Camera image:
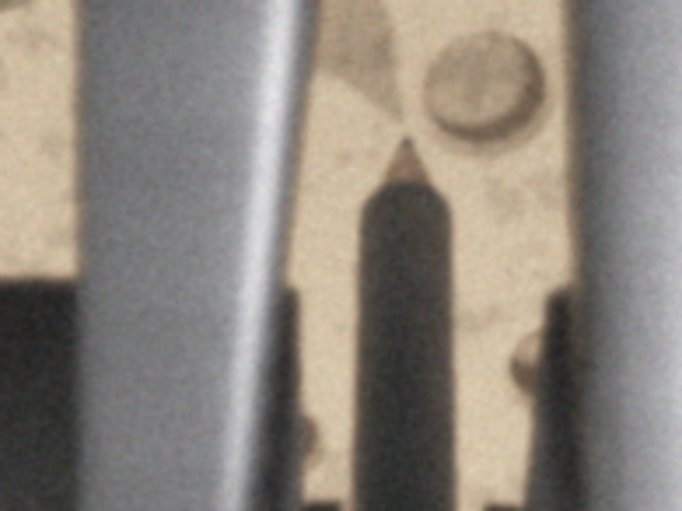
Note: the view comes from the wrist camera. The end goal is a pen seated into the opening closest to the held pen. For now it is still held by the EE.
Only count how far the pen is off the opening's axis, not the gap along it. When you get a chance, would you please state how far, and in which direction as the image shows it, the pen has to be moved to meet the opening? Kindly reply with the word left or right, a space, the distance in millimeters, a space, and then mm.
right 6 mm
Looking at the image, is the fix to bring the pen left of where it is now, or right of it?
The fix is to bring it right.
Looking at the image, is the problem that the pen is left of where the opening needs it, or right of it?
It's left of it.
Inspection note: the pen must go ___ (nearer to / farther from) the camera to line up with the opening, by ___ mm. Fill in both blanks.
Nearer to, 3 mm
